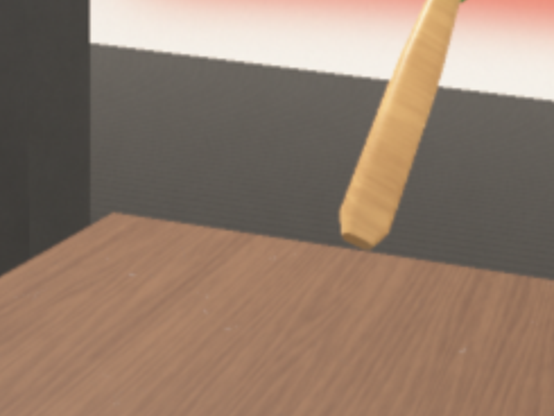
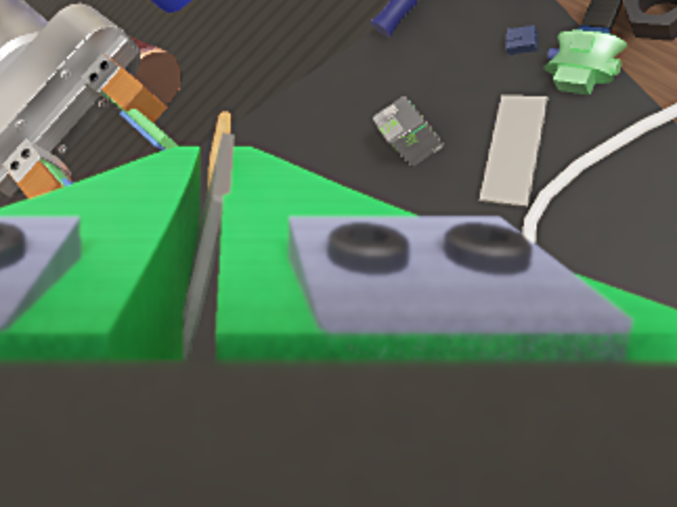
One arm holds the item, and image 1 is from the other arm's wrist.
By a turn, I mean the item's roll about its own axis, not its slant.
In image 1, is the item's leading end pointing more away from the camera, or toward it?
Toward
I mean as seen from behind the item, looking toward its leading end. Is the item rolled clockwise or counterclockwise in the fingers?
Clockwise
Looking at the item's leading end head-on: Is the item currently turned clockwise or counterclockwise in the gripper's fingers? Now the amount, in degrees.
Counterclockwise, 14 degrees
